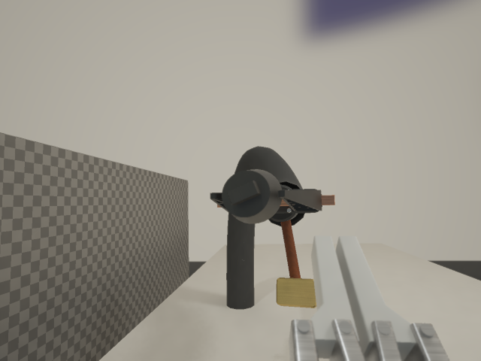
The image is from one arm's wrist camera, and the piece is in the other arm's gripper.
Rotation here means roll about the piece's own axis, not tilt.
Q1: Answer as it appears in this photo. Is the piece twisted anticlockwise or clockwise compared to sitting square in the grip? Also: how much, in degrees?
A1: Anticlockwise, 21°
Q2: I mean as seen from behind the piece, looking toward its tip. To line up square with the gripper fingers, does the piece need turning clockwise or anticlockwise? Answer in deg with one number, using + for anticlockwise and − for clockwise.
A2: 21
